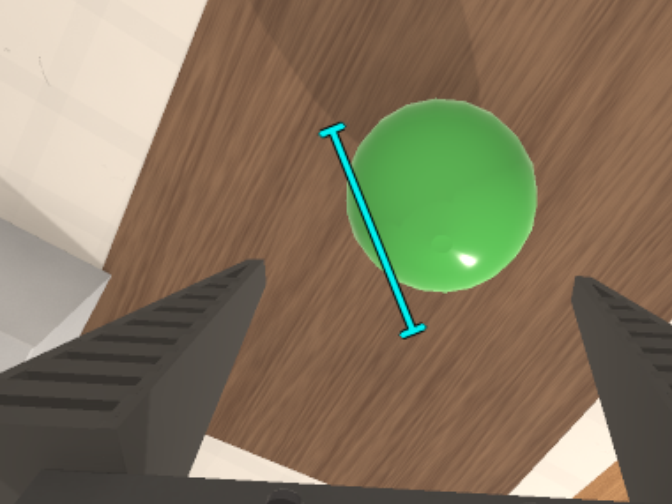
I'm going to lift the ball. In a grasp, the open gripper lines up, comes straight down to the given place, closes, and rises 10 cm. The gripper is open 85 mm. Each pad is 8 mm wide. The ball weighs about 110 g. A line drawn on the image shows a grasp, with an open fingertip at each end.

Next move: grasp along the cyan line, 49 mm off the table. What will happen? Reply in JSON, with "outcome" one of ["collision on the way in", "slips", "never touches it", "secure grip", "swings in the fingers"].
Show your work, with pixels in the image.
Open fingertips: [332, 130] and [412, 330]
Way in: clear.
The fingers overlap it by 14 mm from their tips.
They meet a corner or a slope.
That's too steep for friction to hold.
Answer: {"outcome": "slips"}
